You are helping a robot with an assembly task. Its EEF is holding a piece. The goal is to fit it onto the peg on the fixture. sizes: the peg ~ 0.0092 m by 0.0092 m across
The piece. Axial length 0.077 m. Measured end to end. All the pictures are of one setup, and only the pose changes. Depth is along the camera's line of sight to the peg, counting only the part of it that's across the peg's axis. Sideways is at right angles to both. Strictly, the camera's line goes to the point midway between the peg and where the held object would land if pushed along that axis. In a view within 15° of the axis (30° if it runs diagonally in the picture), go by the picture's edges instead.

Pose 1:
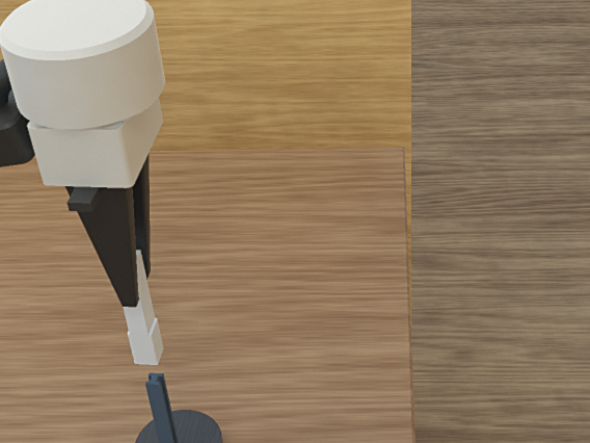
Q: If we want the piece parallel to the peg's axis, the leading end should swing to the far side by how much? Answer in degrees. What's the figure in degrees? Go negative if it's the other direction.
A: 0.0

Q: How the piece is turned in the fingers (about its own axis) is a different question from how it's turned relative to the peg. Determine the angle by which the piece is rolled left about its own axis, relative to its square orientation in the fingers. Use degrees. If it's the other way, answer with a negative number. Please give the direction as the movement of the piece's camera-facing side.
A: 0.0

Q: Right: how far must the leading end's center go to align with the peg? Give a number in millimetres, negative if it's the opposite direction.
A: 0

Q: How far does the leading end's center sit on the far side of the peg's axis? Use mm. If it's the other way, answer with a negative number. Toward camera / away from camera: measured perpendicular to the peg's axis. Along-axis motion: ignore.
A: 0
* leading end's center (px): (149,356)
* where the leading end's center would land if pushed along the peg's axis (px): (154,378)

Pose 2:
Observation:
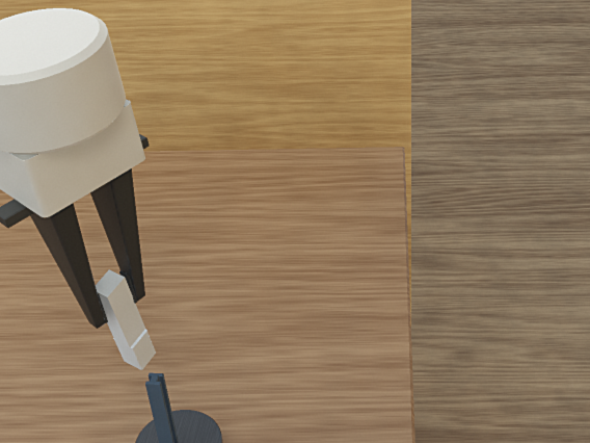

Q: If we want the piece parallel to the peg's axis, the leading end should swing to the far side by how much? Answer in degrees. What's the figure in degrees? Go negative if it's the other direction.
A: -11.6

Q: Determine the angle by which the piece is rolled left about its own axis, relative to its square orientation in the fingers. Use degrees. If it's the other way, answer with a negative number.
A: -12.9

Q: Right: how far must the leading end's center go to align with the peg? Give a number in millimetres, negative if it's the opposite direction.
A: 5

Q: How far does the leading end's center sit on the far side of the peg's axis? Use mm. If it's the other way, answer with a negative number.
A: 6
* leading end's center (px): (140,356)
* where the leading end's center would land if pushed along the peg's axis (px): (143,372)

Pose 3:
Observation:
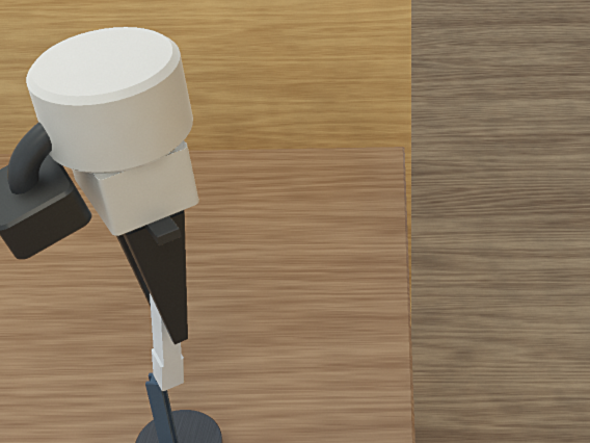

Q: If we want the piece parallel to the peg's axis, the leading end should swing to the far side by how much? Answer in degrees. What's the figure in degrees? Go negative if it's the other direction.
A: -10.0

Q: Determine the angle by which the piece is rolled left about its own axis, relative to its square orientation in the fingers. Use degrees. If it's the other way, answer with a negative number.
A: -0.3

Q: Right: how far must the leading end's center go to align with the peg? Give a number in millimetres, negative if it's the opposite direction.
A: -8

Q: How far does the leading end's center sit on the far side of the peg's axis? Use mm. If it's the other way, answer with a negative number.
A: -7
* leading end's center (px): (168,378)
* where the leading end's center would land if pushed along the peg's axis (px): (169,382)

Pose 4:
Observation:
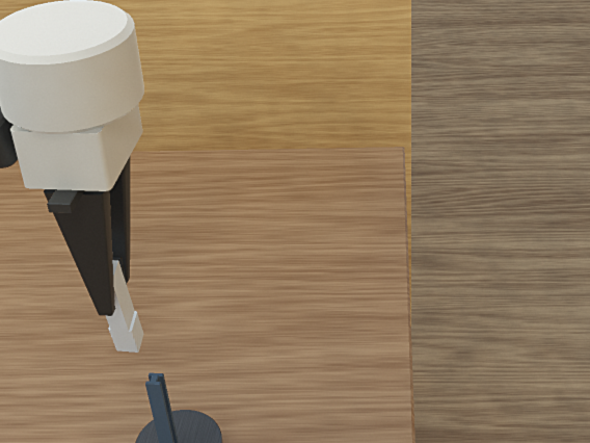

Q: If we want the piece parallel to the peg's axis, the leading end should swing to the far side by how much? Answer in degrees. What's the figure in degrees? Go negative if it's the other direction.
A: -13.1

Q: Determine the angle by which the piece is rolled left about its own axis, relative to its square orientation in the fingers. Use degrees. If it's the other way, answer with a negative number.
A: -0.5

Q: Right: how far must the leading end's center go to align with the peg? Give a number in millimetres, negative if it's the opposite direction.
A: 9

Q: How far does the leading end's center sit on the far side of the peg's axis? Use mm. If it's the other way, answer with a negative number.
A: 28
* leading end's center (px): (130,341)
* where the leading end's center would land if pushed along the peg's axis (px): (132,350)

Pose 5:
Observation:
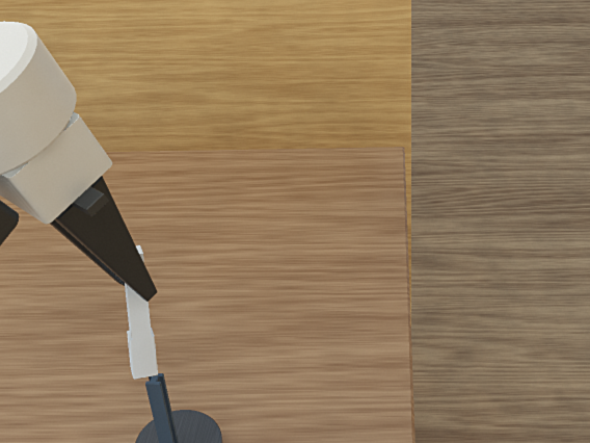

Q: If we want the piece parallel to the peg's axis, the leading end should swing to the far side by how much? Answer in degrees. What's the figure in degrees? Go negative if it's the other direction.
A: 19.3

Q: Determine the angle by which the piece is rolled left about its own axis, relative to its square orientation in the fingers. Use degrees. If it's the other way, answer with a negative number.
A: 26.2

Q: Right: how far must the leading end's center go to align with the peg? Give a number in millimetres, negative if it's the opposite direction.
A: 5

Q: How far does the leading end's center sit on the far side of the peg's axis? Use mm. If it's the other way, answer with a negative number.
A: -7
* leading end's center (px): (144,372)
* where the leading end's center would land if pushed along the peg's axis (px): (148,388)

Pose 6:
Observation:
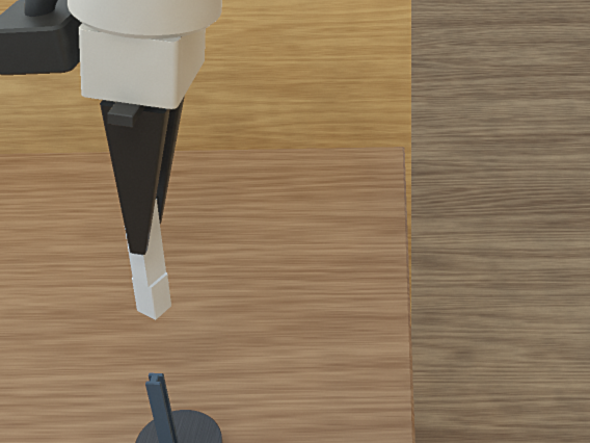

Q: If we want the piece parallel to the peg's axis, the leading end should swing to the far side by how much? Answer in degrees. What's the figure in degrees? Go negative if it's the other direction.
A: -1.5

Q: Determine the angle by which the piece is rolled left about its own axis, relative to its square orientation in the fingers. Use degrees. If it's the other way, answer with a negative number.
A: 26.5

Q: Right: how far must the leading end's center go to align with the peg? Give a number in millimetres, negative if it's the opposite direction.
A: -9

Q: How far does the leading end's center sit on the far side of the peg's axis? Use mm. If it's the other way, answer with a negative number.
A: -3
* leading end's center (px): (154,308)
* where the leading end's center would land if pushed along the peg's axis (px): (169,378)

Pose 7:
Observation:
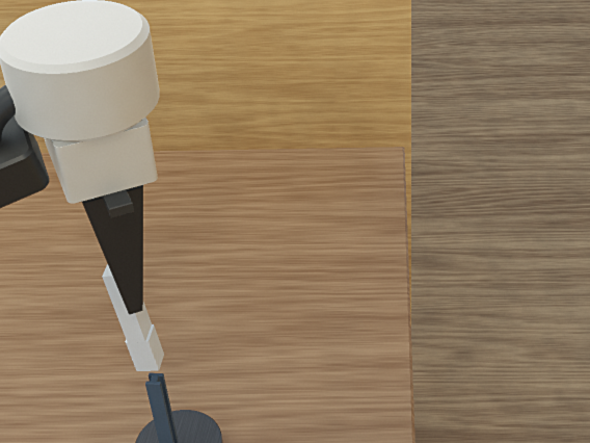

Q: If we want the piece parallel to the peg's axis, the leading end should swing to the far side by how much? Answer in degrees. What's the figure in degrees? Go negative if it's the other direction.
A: 2.4

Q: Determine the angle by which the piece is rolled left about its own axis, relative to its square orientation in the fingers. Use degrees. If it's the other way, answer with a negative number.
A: 29.2

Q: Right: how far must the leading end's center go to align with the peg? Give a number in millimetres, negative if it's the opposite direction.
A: 0

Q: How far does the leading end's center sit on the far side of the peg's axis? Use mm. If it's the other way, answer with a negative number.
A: 3
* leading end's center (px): (150,362)
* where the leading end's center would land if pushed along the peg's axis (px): (153,374)

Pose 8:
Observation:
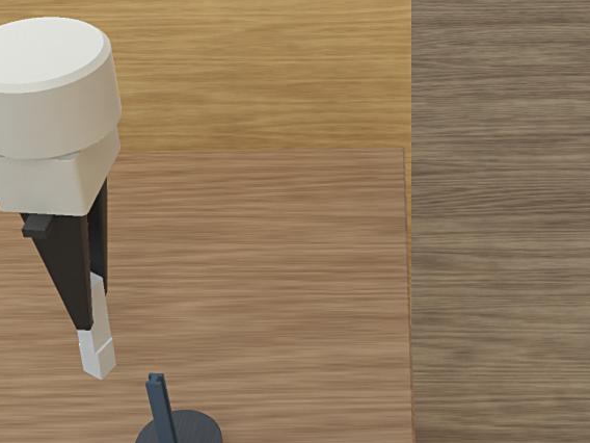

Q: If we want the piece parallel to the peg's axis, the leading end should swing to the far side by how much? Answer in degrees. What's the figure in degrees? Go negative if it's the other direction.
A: -7.0

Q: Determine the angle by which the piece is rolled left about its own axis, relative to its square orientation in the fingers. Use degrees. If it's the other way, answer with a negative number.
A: 22.6

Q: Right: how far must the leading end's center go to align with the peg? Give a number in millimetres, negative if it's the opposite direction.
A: 30

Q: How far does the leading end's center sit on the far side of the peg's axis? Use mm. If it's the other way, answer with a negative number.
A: 17
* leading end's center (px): (99,367)
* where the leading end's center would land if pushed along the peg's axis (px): (101,372)
